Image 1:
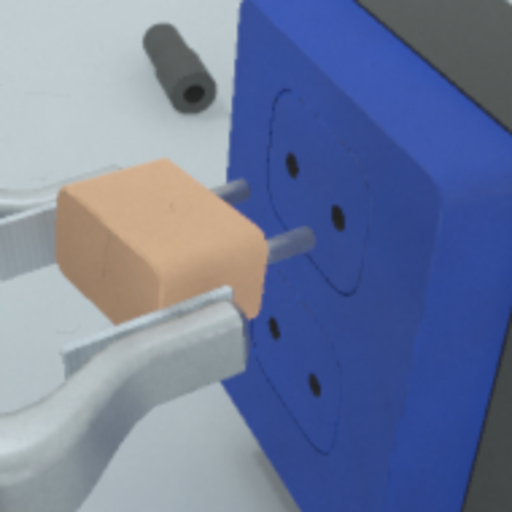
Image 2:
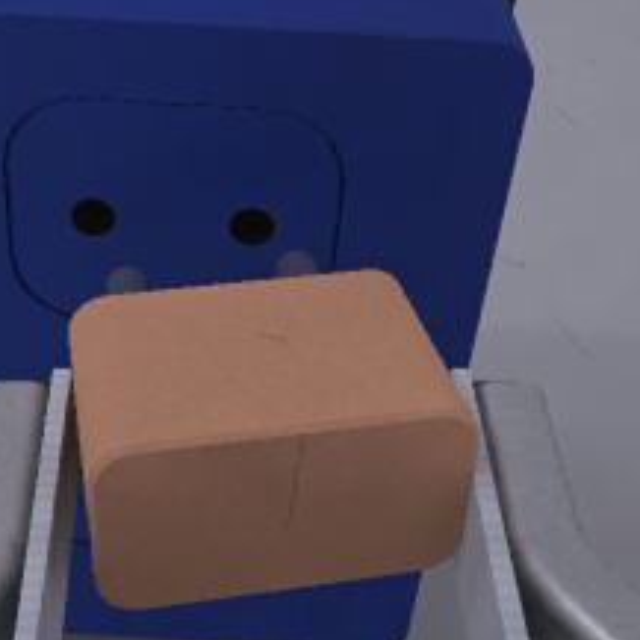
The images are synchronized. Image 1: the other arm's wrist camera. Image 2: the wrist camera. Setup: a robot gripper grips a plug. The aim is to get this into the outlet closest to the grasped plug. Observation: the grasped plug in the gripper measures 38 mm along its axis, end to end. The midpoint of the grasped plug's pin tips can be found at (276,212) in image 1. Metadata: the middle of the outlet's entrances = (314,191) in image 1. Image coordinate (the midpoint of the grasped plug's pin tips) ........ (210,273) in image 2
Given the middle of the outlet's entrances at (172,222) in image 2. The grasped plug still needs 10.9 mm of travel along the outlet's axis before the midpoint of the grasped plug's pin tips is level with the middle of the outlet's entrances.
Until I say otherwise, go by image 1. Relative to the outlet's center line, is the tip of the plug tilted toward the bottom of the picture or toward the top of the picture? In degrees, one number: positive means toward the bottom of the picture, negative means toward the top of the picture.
-5
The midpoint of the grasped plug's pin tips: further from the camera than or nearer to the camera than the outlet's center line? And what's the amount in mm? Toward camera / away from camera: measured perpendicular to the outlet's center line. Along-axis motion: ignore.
nearer, 4.5 mm
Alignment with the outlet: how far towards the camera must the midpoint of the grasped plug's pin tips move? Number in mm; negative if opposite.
-4.5
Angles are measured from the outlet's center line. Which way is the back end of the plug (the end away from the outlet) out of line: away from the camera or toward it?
Toward it
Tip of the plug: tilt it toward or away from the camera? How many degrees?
Toward, 12°
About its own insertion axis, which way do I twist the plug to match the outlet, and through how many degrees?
Clockwise, through 2 degrees.
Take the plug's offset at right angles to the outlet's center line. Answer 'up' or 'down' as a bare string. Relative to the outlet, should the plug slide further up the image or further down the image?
up
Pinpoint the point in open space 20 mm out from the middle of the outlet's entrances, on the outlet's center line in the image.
(221,211)
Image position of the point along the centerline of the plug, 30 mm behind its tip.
(144,256)
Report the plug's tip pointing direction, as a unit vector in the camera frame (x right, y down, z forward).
[0.78, -0.23, 0.58]
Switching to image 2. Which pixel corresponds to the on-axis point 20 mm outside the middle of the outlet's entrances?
(157,328)
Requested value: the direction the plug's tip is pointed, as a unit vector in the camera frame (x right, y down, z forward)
[-0.17, -0.53, 0.83]
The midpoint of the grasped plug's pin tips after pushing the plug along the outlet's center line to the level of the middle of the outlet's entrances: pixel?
(215,218)
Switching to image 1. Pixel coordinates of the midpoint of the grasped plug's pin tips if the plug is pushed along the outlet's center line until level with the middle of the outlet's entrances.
(327,201)
